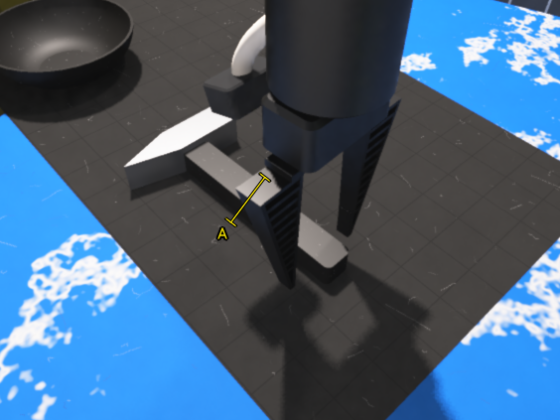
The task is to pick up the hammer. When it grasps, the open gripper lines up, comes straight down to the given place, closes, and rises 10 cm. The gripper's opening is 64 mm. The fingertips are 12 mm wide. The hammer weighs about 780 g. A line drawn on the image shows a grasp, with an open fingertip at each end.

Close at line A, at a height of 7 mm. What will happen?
It swings in the fingers, since they grip too far from its center of mass.
